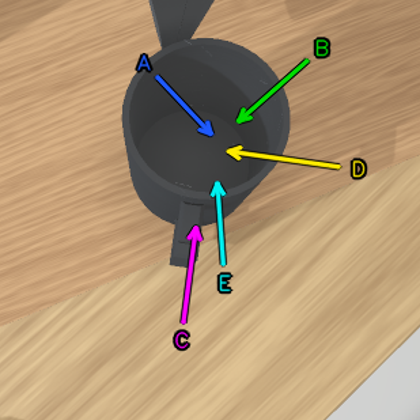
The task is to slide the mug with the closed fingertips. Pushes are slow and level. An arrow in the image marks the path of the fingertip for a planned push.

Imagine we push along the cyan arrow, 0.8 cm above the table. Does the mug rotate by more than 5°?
Yes.

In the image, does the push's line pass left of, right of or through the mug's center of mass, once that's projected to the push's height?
Right of it

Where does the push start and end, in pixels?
From (223, 264) to (217, 183)
